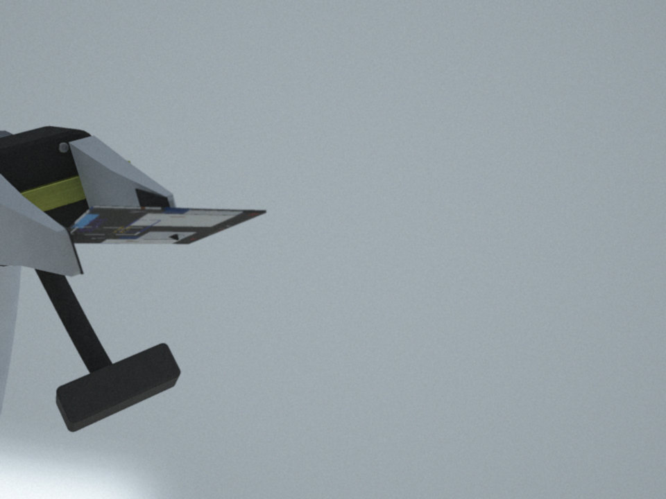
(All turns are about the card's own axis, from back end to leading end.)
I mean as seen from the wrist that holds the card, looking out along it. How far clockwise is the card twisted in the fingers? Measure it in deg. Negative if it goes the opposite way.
-20

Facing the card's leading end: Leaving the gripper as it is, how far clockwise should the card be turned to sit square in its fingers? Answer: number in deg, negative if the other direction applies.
-20

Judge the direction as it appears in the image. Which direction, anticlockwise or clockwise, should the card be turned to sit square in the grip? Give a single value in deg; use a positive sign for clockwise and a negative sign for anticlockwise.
-20

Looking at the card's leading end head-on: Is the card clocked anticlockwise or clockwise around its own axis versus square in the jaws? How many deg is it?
clockwise, 20 degrees
